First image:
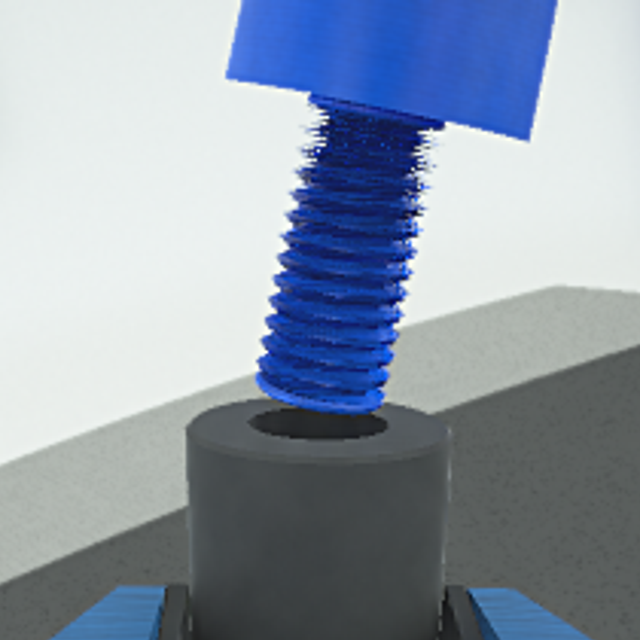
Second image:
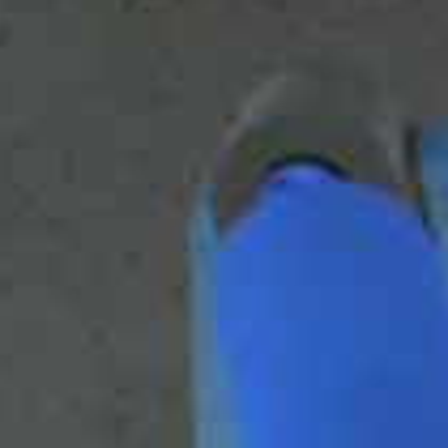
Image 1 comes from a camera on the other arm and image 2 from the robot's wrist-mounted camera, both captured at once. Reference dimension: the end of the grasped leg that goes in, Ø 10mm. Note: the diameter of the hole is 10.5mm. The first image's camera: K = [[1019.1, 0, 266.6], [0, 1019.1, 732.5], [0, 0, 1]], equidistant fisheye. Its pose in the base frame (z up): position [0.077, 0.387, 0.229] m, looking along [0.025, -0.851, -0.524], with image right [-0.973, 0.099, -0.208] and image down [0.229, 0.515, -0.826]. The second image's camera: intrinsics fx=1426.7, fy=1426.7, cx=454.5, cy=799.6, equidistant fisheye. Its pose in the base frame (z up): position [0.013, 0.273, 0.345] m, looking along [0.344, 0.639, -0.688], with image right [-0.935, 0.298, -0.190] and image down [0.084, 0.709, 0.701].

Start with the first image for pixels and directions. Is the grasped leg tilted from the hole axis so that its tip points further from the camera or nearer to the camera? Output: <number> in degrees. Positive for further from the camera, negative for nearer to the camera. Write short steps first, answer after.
If it were straight, the grasped leg would be seen about 78° from end-on
It's seen about 73° from end-on
Its rear end leans 78 - 73 = 5° nearer to the camera, so its tip points further from the camera
=> 5
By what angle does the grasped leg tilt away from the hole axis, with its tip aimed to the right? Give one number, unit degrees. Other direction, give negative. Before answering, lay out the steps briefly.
Tip at (317, 393)
20 mm back along its center line: (372, 130)
If it were straight, that would be at (321, 124)
The difference has a component of 51.3 px to the right
At about 14.56 px/mm, that's 51.3 / 14.56 = 3.5 mm
Its rear end leans asin(3.5 / 20) = 10° that way, so its tip points to the left
=> -10
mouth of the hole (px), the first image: (319, 422)
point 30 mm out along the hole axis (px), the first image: (323, 20)
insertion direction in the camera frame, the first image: [0.00, 0.86, 0.52]
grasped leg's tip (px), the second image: (300, 206)
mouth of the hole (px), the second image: (303, 201)
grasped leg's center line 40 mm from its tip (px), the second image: (353, 382)
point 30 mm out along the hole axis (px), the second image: (274, 307)
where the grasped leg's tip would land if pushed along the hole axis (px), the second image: (302, 200)
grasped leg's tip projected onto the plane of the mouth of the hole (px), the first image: (317, 422)
